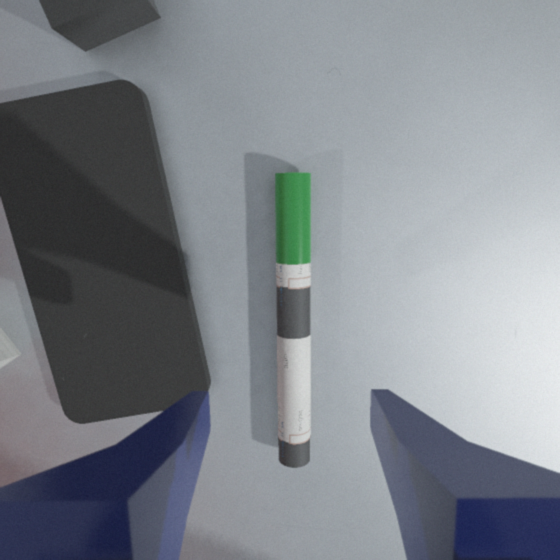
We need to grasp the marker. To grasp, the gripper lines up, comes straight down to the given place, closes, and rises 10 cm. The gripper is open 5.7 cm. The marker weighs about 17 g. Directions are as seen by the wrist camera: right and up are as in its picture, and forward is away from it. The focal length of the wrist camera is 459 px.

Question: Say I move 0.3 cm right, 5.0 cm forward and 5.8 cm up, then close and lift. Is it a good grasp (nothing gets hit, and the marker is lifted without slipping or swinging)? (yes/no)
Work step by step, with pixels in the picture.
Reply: Open fingertips: (232, 255) and (355, 253)
Their height above the table: 0.6 cm
Way in: clear.
The fingers overlap it by 1.0 cm from their tips.
Width at the pads: 1.5 cm
Once gripped, the pads press on it head-on.
Weight: about 17 g
Center of mass: (293, 323), 3.2 cm horizontally from the middle of where it's gripped
The pads can hold that.
Answer: yes

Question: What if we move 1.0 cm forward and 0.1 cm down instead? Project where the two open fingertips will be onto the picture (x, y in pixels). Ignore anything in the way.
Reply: (214, 405) and (364, 403)

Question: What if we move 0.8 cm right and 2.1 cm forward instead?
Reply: (237, 394) and (379, 392)

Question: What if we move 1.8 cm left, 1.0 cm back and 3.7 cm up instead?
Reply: (150, 308) and (320, 305)

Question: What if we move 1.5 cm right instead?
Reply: (251, 410) and (411, 408)

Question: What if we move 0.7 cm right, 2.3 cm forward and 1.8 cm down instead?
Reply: (236, 438) and (377, 436)

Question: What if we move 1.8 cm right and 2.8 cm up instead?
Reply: (259, 332) and (420, 330)
